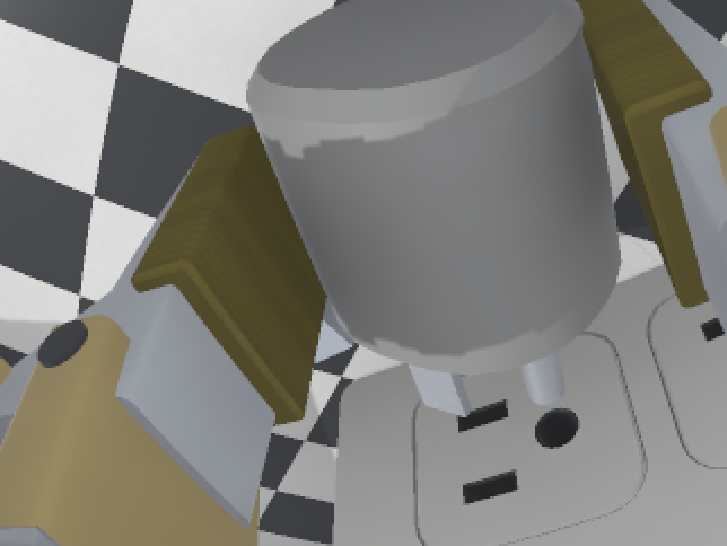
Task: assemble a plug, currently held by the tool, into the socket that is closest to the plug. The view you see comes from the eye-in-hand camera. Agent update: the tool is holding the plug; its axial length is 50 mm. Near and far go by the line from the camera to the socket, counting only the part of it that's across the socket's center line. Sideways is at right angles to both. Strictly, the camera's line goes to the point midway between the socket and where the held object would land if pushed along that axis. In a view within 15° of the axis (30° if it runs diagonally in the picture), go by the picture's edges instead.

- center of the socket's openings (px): [518, 440]
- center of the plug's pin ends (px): [506, 383]
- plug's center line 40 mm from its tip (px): [429, 115]
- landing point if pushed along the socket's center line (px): [545, 431]
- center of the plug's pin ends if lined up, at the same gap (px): [476, 393]

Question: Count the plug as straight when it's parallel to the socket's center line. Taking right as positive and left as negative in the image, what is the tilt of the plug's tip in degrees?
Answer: -14°

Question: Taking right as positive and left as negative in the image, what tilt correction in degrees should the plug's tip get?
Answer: 14°

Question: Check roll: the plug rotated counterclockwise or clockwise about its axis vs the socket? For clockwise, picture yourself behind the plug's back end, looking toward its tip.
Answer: clockwise

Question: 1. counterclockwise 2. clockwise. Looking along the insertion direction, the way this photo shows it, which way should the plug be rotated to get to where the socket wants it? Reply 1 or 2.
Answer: 1

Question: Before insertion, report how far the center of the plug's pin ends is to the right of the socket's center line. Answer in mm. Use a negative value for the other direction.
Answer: 3.8

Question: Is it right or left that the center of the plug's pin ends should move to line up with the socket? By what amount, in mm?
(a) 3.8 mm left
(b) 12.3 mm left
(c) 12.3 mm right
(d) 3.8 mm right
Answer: a
